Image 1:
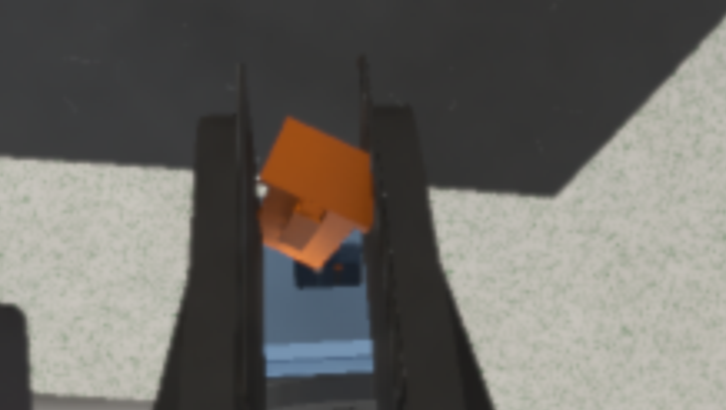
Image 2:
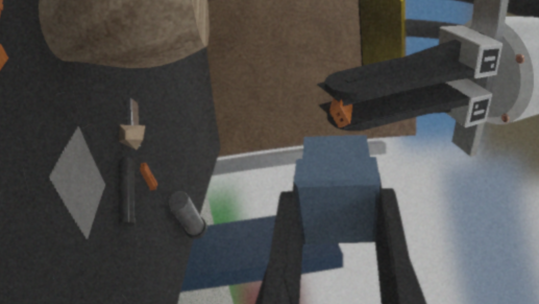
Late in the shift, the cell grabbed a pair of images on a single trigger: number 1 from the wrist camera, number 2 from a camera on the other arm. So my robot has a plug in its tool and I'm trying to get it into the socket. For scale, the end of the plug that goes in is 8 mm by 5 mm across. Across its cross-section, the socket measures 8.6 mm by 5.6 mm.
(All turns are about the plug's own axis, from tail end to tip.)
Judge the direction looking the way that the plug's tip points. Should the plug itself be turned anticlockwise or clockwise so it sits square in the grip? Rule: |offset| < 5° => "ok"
anticlockwise
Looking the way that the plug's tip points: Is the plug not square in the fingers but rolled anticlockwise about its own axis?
no
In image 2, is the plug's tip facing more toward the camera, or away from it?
toward
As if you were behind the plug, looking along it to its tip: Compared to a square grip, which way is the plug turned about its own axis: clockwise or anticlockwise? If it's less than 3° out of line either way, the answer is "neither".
clockwise
